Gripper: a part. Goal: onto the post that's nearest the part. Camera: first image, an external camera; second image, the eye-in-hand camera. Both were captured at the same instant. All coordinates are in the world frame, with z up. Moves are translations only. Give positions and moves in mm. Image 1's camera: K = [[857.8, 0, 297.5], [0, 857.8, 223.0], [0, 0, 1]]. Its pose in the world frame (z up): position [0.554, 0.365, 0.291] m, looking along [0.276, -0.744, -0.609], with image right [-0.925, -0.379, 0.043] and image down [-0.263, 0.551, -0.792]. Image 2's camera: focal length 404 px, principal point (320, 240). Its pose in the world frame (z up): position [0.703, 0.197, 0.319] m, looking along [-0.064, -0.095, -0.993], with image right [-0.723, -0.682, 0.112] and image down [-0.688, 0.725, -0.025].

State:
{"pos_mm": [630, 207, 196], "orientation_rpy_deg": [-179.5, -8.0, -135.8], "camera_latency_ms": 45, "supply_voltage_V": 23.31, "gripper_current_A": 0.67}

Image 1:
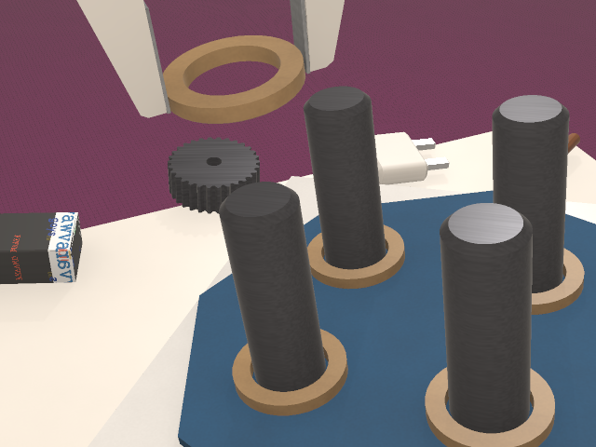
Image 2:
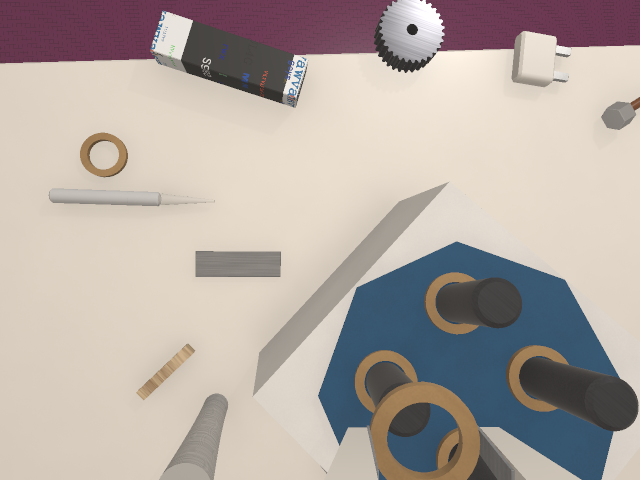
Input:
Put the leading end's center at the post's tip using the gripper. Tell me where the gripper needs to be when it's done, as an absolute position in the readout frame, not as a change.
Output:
[624, 207, 166]
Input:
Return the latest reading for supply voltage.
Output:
23.31 V
